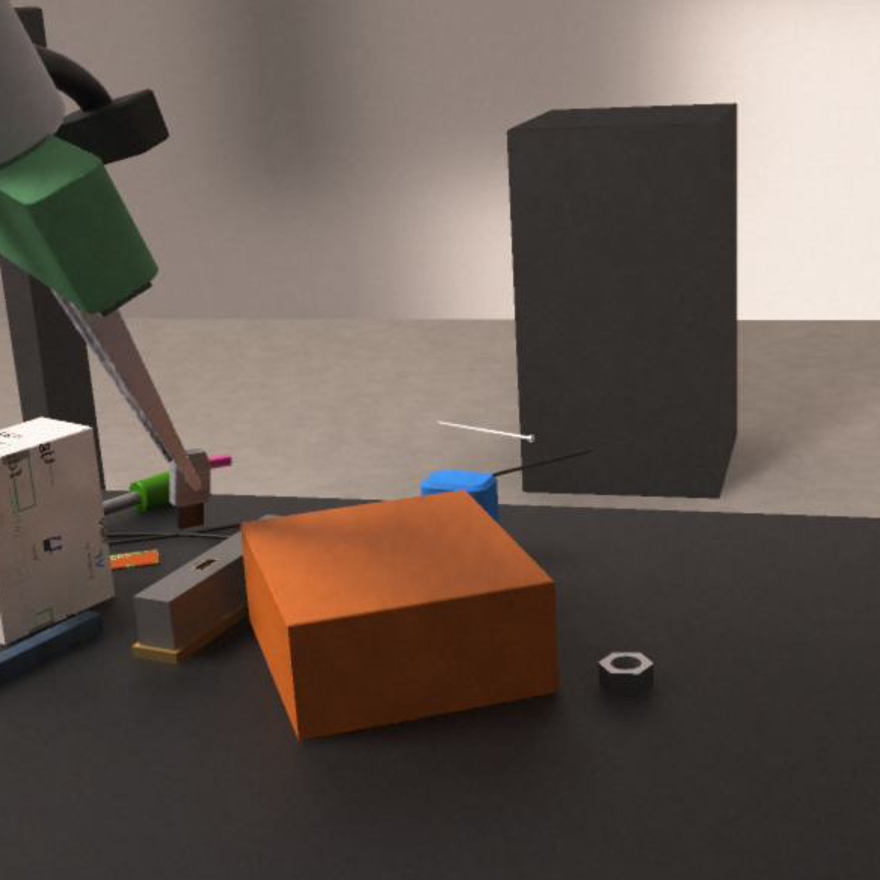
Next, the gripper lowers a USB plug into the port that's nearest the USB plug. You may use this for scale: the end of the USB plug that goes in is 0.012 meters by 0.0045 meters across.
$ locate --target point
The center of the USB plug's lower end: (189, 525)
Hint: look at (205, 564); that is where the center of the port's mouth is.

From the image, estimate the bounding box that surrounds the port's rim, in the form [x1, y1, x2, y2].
[193, 559, 217, 569]
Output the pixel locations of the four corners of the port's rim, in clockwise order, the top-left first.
(193, 568), (208, 559), (217, 560), (202, 569)
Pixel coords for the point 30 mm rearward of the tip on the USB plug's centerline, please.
(190, 464)
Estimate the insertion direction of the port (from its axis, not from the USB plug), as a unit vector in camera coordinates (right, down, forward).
[0.06, 0.95, 0.29]
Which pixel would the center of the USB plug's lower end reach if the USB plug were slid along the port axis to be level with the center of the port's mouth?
(194, 566)
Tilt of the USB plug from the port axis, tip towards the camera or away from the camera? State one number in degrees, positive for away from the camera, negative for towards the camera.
5
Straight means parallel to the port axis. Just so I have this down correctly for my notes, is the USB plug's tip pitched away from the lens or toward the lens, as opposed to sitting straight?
Away
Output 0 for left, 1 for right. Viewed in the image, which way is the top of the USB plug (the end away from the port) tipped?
1
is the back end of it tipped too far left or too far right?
right
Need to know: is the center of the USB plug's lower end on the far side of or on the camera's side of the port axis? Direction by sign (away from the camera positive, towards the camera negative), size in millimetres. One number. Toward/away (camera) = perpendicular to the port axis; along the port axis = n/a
0
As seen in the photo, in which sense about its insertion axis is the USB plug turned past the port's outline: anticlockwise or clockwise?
clockwise
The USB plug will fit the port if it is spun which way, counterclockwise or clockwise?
counterclockwise
